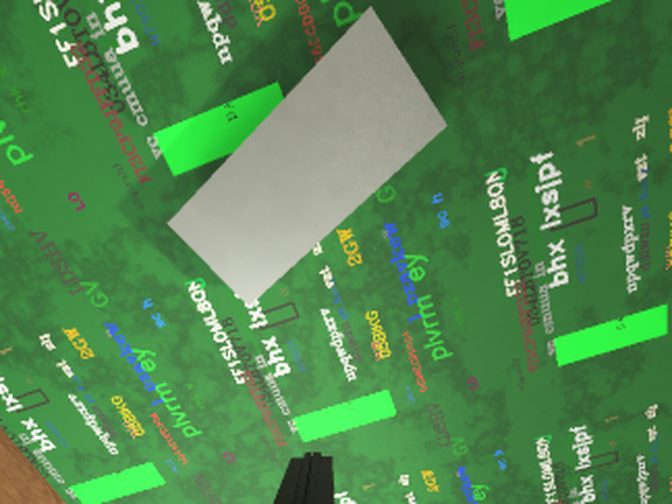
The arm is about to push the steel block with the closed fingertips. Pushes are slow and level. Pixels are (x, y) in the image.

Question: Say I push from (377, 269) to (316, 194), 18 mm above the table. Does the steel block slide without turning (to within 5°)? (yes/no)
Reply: yes
